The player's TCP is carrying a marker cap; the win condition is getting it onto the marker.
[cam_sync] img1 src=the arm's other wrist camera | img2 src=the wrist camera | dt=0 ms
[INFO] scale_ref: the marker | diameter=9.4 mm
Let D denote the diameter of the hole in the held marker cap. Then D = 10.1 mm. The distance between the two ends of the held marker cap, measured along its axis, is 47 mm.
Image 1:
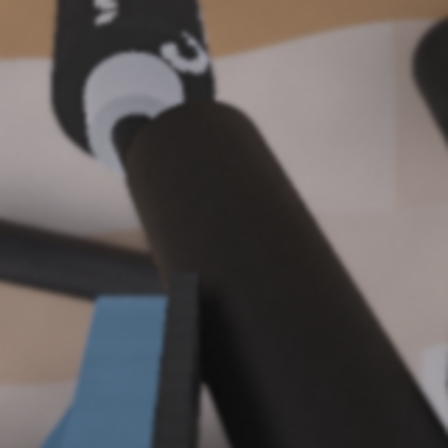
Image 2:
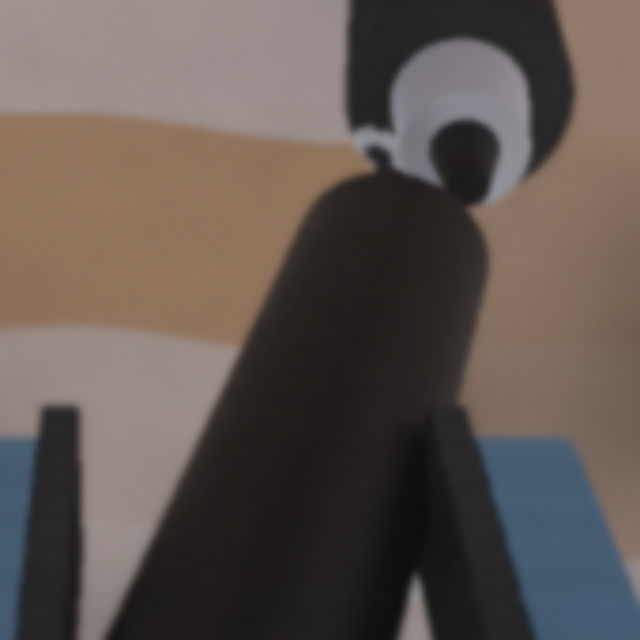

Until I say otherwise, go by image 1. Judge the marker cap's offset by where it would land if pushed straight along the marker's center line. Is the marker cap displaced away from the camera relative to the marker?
No

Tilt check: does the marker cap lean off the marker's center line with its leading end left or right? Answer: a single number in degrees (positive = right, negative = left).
-10

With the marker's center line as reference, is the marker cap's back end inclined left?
No

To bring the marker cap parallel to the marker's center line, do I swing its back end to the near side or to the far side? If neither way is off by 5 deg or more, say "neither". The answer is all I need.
neither

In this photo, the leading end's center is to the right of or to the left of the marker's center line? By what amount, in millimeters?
Right, 4.8 mm

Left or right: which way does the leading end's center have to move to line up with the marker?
Left
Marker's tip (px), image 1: (138, 164)
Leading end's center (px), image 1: (194, 162)
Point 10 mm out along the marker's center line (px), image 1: (142, 226)
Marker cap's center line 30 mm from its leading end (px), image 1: (312, 395)
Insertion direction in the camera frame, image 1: [-0.12, -0.49, 0.86]
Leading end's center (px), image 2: (391, 257)
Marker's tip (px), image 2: (468, 187)
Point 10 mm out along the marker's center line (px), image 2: (476, 265)
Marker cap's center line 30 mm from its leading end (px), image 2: (283, 562)
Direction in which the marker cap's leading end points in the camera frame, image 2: [0.29, -0.47, 0.84]
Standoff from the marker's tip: 4.9 mm
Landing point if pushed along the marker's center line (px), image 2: (391, 220)
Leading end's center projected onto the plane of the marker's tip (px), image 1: (190, 134)

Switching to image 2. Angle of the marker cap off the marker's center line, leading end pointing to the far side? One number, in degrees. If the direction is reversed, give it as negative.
2
